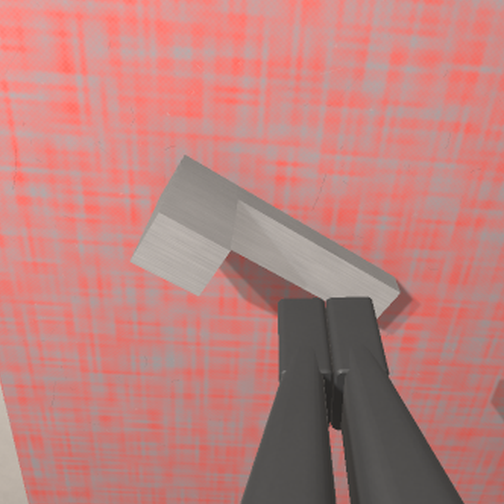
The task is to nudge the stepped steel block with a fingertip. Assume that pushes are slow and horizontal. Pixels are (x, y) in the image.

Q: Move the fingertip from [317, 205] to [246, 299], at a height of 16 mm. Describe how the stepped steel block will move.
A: It slides, and turns clockwise by about 55° (seen from above).
